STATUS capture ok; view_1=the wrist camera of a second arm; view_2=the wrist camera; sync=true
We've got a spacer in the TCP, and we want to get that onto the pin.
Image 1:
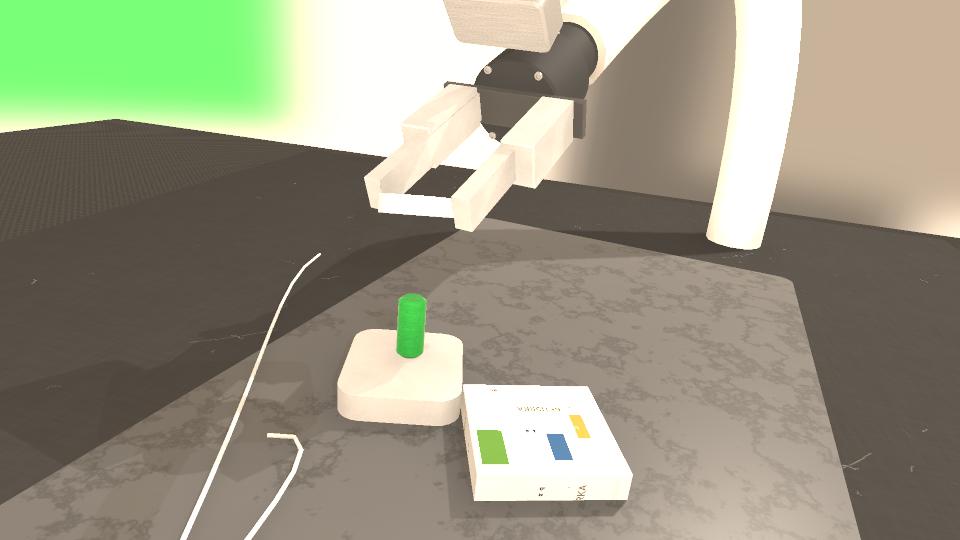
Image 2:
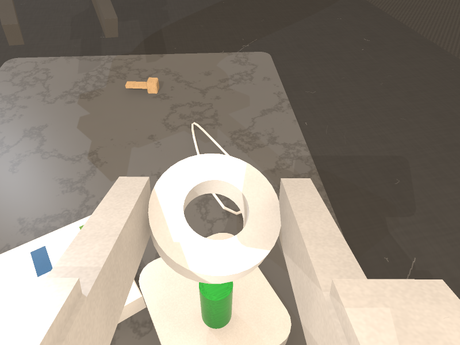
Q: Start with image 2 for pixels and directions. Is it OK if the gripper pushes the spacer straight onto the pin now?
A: No. Tilt the spacer's upper end 7° left and 14° away from the camera, pivoting on its lower end. Then guide it straight on.
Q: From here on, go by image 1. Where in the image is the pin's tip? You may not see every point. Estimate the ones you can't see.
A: [412, 297]
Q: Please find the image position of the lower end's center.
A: [419, 215]
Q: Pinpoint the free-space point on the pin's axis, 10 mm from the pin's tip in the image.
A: [413, 280]
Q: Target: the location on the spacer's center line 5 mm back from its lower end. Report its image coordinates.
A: [420, 205]
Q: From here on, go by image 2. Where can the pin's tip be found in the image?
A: [215, 281]
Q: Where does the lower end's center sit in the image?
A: [213, 220]
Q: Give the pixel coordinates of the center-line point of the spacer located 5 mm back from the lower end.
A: [215, 214]
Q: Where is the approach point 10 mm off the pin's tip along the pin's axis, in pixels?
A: [215, 270]
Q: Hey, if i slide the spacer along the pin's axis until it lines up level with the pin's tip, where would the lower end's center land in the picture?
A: [215, 285]
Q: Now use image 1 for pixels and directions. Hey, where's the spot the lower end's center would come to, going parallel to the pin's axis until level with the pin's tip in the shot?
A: [415, 296]
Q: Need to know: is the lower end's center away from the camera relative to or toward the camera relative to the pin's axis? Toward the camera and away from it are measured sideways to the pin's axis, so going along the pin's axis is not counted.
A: away
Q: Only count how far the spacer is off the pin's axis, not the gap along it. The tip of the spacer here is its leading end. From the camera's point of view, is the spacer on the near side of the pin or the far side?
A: The far side.
